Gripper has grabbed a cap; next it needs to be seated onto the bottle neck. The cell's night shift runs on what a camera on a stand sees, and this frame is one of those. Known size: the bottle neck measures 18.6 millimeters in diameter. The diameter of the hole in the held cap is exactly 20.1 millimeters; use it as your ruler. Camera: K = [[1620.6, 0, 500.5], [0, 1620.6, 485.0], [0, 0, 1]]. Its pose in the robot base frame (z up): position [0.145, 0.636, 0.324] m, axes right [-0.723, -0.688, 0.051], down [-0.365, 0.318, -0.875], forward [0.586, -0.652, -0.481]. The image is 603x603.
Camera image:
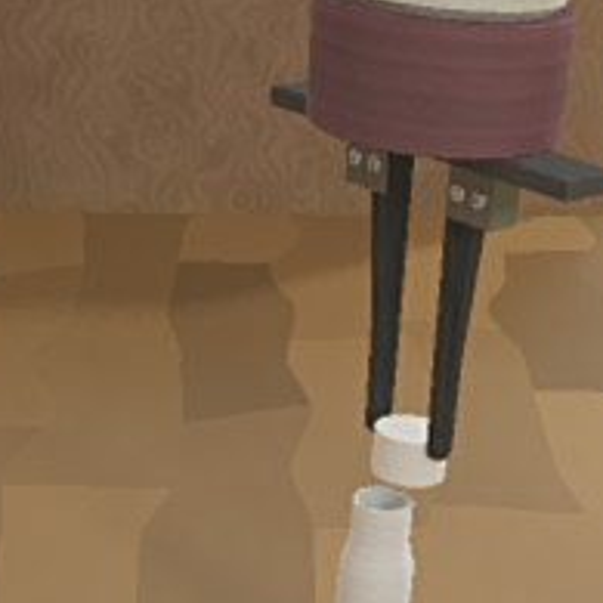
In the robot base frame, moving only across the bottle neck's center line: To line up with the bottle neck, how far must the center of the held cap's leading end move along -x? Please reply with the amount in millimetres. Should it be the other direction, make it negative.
0.6
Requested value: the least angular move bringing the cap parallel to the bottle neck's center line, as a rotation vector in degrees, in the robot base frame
[-2, 0, 0]
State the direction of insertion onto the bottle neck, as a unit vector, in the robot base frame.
[0.00, 0.11, -0.99]
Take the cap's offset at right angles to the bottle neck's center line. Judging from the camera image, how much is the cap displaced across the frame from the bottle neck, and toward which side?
6.5 mm toward the right
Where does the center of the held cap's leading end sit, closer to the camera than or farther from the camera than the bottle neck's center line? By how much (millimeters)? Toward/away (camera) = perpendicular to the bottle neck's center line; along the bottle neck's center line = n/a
Unclear from this view: probably between 3.0 mm farther and 13.0 mm farther. I'd look again from closer, or from another side.
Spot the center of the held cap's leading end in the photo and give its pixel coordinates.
(406, 472)
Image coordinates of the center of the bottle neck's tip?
(383, 499)
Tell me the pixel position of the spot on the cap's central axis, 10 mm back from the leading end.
(410, 443)
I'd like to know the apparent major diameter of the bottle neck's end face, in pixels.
59
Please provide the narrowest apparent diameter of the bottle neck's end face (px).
25
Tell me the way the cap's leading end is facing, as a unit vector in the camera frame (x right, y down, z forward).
[-0.15, 0.91, 0.38]
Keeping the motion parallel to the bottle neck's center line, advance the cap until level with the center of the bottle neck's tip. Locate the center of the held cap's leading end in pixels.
(404, 491)
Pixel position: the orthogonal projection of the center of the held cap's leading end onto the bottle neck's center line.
(384, 480)
